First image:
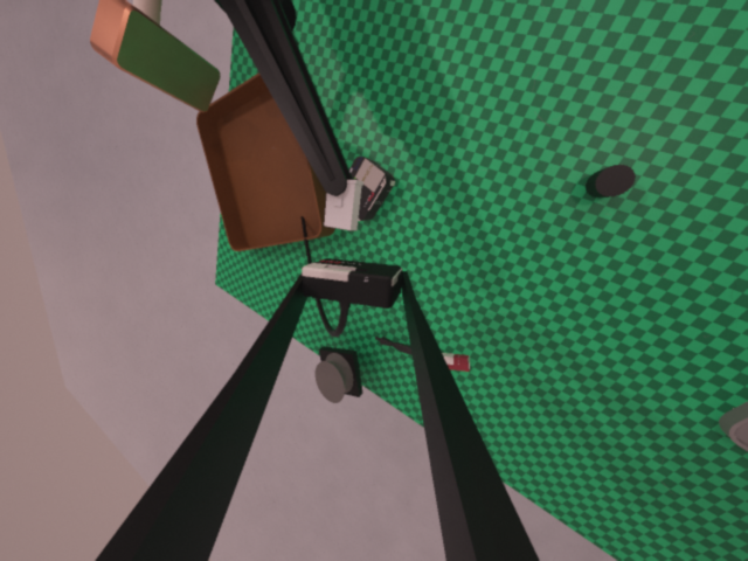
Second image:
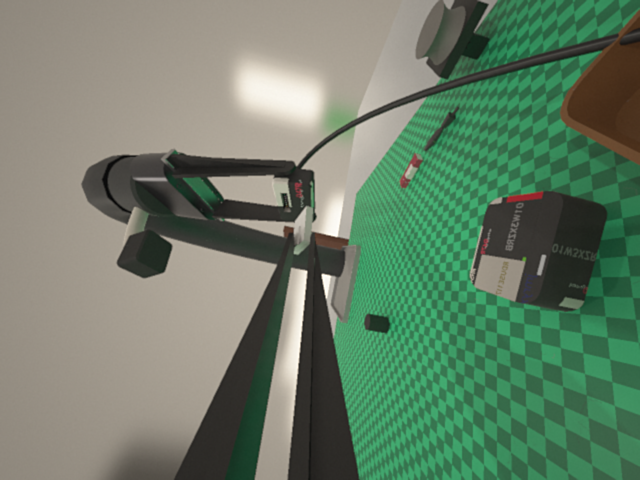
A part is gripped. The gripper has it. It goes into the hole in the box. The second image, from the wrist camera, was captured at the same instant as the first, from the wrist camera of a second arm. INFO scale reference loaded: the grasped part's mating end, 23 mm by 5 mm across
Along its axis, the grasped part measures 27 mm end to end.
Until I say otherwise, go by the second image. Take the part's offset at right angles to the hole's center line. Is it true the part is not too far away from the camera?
Yes

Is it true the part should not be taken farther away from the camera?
No

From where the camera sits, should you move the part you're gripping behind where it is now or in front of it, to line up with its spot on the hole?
Behind

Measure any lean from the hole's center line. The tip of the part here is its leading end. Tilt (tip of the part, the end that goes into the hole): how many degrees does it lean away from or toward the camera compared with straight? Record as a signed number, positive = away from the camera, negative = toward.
-3°

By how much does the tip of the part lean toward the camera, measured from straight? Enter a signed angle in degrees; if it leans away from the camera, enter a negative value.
3°

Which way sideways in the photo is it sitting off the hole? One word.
right

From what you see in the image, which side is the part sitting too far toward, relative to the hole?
The right

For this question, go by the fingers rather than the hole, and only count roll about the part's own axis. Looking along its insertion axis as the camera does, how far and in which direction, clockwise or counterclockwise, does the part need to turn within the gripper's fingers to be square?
It needs to turn 26° counterclockwise in the fingers.

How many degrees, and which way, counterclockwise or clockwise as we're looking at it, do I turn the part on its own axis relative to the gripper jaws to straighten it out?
26 degrees counterclockwise

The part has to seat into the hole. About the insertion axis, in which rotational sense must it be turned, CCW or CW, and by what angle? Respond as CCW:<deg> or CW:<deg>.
CCW:26

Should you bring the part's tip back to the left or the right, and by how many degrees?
The right, 4°

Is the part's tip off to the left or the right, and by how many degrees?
The left, 4°

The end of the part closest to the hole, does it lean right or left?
It leans left.
